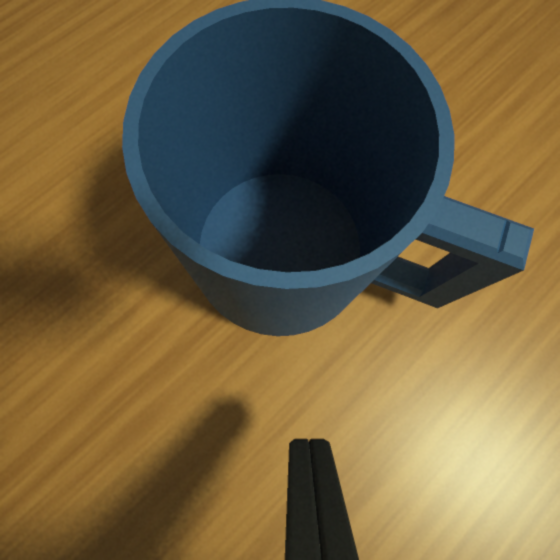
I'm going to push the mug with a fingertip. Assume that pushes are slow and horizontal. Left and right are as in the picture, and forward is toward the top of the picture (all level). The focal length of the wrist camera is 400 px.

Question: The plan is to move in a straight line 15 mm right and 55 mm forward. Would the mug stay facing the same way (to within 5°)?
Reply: No.

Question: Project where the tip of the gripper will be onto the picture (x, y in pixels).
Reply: (352, 264)

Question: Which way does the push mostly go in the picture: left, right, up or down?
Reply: up

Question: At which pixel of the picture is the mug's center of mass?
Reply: (299, 221)

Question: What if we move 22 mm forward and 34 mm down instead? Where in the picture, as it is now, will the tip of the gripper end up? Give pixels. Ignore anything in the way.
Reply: (298, 374)
